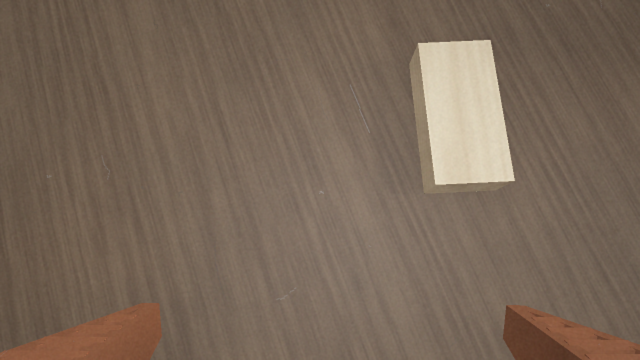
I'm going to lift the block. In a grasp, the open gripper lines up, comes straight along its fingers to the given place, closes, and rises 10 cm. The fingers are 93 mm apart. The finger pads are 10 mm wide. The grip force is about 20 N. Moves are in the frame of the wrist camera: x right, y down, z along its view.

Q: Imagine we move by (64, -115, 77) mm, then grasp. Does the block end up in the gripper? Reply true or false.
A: false
